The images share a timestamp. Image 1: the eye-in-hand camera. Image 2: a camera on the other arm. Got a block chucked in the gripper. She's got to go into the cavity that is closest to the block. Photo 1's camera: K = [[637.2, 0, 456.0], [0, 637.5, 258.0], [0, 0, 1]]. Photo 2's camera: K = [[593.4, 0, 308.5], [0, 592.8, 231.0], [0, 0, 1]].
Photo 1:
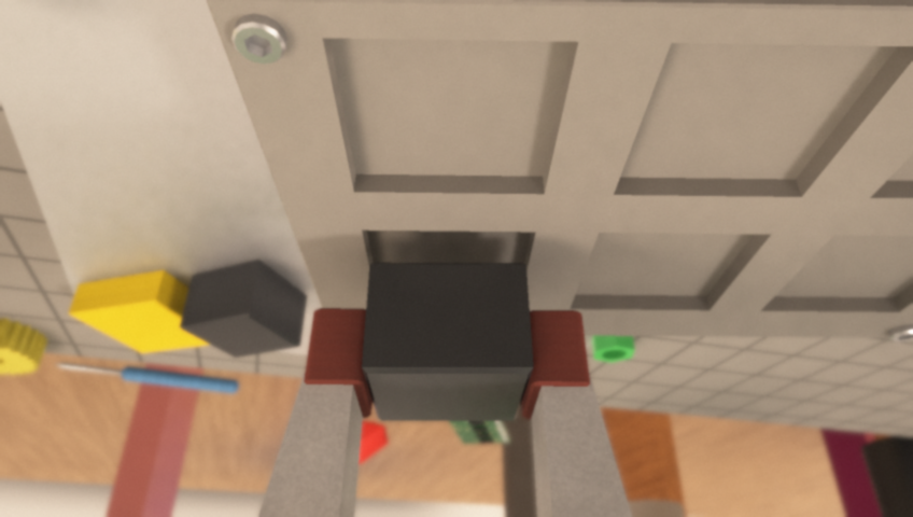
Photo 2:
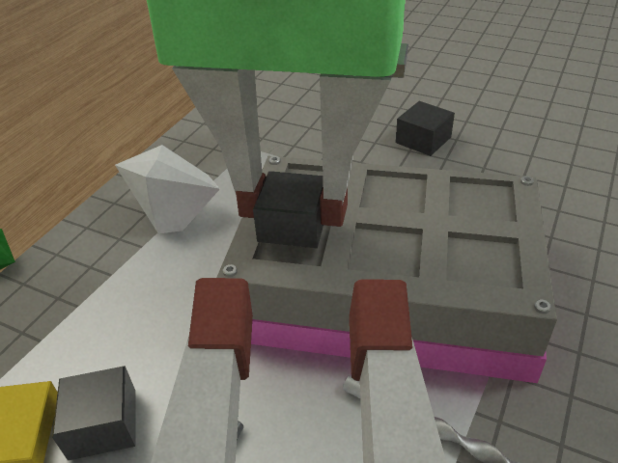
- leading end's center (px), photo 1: [447, 296]
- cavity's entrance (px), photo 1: [448, 273]
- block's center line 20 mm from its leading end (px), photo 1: [447, 391]
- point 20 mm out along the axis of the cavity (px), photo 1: [447, 362]
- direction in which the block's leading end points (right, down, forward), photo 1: [0.00, -0.86, 0.51]
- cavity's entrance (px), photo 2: [293, 238]
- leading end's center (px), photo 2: [293, 226]
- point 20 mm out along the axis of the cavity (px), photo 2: [291, 207]
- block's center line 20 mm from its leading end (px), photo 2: [291, 193]
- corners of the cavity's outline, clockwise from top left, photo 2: [268, 214], [332, 220], [320, 266], [252, 258]
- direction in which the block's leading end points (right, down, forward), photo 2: [0.03, 0.74, 0.67]
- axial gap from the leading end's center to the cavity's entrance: 6.5 mm
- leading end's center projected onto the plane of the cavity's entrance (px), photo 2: [294, 236]
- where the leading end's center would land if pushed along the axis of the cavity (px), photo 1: [448, 268]
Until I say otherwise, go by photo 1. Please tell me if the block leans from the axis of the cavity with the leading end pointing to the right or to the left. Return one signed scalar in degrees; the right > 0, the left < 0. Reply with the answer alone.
0
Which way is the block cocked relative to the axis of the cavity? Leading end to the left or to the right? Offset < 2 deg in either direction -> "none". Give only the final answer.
none
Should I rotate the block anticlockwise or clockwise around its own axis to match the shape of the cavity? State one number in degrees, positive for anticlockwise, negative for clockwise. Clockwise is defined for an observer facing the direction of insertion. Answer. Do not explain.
0
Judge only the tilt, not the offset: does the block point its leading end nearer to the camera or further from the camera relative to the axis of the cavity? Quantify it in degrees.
0 deg
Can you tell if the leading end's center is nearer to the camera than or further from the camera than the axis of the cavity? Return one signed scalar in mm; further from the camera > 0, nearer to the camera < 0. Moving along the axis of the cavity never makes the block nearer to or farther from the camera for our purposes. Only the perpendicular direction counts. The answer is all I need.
-2.1
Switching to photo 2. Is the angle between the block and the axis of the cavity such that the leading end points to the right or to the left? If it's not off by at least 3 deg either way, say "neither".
neither
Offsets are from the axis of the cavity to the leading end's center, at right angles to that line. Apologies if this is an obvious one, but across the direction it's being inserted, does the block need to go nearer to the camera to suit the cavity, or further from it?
nearer
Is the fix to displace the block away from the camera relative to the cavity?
No
